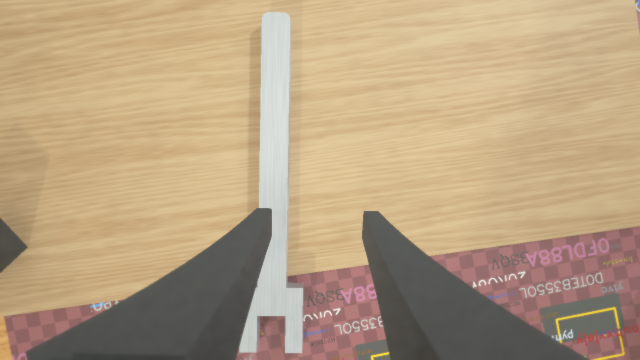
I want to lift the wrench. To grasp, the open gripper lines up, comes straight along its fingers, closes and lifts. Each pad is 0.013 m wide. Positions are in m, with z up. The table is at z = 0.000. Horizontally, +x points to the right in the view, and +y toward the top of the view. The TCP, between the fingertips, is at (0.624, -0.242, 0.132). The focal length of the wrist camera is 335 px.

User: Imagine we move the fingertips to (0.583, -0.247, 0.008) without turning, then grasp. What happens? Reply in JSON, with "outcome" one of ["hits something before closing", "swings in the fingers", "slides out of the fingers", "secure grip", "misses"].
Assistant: {"outcome": "secure grip"}

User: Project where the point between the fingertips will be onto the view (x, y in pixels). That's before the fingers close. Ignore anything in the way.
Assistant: (266, 209)

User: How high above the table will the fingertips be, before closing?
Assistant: 0.008 m

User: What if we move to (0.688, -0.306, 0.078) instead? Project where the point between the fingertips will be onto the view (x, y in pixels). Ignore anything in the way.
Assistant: (425, 320)

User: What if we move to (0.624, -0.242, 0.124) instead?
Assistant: (317, 220)

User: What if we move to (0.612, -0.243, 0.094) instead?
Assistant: (296, 216)

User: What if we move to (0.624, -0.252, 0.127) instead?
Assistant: (317, 244)

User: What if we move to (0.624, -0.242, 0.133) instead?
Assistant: (317, 223)

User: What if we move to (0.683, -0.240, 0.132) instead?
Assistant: (455, 218)

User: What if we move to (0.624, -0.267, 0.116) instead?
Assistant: (317, 272)

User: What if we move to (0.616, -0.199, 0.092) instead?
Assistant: (303, 135)
